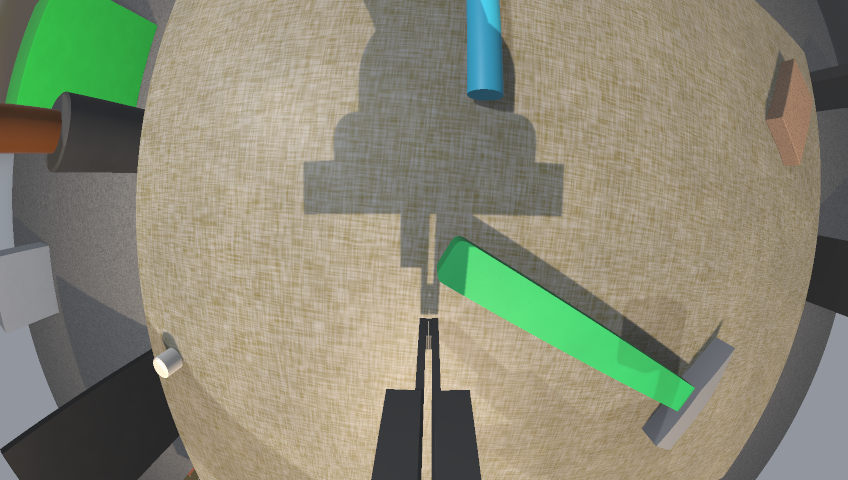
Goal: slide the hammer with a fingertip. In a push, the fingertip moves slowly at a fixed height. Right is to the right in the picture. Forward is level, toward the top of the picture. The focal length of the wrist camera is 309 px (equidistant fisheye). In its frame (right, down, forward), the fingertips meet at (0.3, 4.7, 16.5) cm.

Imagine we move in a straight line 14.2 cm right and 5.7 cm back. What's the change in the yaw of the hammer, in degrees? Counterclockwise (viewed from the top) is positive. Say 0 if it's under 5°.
0

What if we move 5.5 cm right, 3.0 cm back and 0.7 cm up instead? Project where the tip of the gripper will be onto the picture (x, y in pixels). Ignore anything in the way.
(523, 374)

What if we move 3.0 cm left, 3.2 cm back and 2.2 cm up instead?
(371, 393)

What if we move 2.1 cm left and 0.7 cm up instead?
(390, 328)
